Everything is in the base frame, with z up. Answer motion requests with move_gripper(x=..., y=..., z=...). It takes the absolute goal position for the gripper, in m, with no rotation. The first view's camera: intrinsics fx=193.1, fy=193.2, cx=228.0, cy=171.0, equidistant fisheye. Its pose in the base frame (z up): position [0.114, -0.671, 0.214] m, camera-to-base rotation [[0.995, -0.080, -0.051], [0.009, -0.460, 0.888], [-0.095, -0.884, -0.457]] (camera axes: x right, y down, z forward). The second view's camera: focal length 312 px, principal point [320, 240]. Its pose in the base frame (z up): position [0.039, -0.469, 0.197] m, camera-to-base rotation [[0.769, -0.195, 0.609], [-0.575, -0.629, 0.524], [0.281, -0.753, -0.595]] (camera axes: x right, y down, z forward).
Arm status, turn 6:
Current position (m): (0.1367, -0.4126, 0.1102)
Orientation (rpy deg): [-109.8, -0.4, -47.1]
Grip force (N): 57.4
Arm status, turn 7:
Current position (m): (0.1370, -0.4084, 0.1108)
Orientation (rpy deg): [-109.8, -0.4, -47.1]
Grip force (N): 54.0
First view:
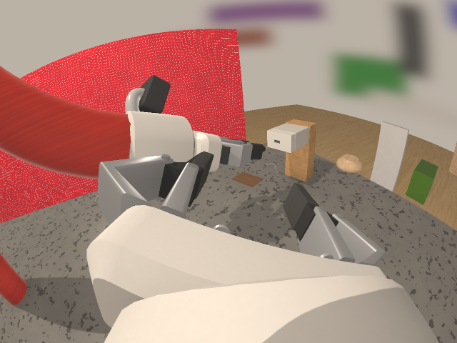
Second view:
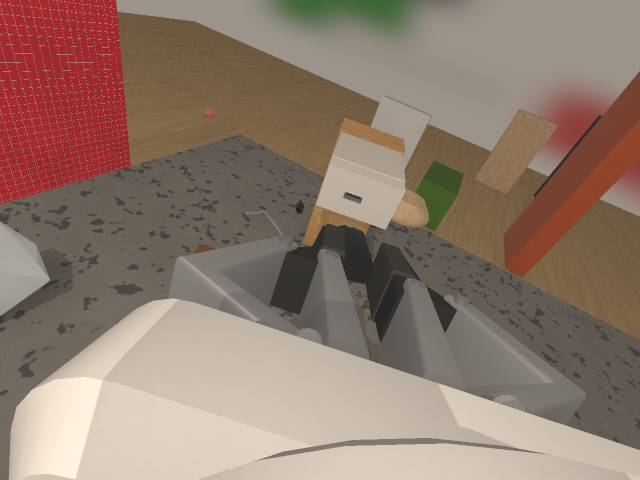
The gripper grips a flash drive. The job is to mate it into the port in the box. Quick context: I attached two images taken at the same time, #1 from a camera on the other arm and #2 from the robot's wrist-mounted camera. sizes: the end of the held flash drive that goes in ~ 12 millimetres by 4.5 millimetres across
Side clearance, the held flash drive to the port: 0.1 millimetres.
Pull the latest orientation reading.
[-109.8, -0.4, -47.1]
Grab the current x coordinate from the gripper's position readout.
0.1370 m
